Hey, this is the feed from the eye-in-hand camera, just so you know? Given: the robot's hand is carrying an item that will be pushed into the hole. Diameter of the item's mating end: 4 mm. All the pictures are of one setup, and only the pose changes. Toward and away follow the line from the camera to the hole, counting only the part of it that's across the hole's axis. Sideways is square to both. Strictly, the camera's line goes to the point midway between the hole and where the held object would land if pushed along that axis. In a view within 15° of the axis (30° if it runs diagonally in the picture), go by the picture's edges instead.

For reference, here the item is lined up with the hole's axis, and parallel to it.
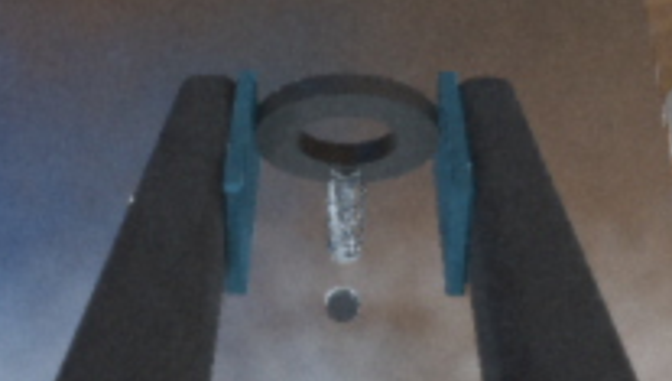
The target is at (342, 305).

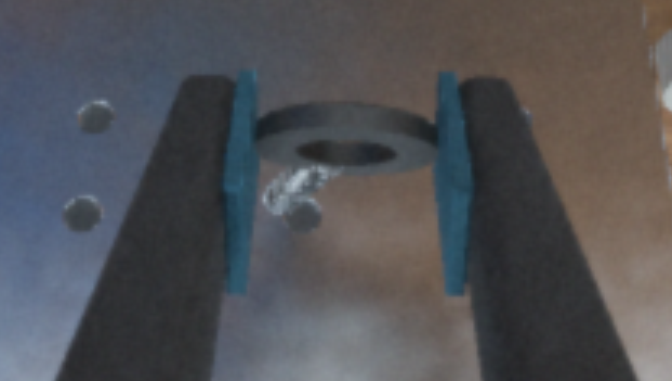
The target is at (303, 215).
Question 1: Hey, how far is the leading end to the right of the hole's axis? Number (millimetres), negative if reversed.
-2.6
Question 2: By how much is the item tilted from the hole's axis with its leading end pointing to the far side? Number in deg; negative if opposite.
15.4
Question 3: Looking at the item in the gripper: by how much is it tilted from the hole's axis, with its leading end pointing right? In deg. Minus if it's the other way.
-14.7
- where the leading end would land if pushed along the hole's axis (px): (281, 216)
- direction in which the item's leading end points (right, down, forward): [-0.30, 0.33, 0.90]

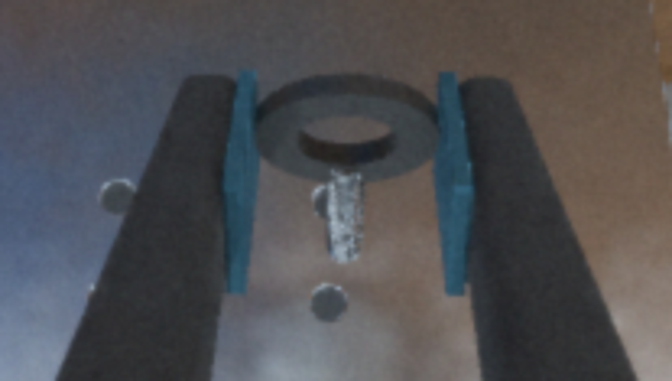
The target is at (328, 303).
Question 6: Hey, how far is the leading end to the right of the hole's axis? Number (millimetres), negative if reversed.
1.1
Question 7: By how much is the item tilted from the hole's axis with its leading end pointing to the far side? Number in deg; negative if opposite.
0.6
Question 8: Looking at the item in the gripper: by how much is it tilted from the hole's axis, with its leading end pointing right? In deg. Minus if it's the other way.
2.0
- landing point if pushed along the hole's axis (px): (340, 277)
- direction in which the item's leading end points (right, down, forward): [-0.02, 0.56, 0.83]

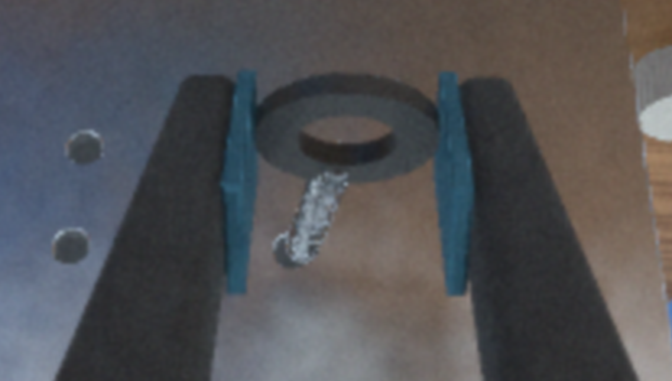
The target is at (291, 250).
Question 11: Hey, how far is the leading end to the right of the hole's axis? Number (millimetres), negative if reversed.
1.2
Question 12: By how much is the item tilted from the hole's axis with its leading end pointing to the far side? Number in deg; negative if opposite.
-0.2
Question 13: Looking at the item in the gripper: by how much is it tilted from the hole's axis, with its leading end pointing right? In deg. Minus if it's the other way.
-8.2
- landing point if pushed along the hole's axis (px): (301, 272)
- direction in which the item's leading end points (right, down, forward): [-0.20, 0.55, 0.81]

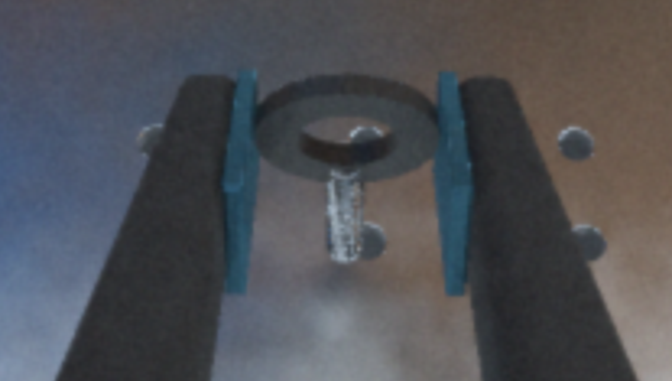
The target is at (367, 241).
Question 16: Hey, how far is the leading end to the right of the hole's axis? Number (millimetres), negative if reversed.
-2.7
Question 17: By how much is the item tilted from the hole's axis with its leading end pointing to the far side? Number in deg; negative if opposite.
0.0
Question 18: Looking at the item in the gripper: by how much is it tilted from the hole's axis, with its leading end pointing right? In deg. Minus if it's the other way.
0.0
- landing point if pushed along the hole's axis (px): (343, 263)
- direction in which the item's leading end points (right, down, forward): [-0.02, 0.56, 0.83]

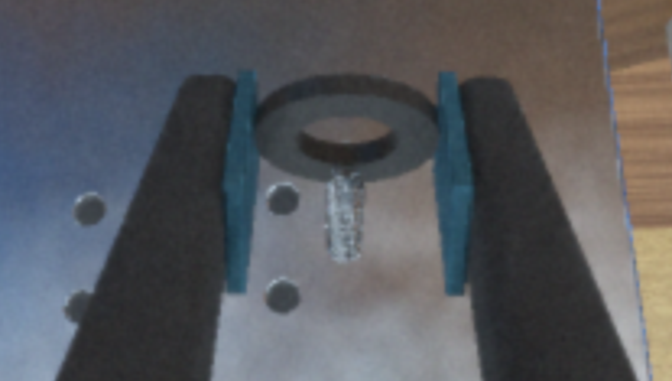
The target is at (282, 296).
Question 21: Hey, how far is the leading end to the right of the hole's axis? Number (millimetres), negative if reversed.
8.8
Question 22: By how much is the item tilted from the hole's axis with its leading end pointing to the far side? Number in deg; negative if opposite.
-2.6
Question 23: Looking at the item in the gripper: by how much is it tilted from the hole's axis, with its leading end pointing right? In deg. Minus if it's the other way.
-6.9
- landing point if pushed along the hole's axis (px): (357, 295)
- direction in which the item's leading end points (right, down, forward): [-0.02, 0.56, 0.83]
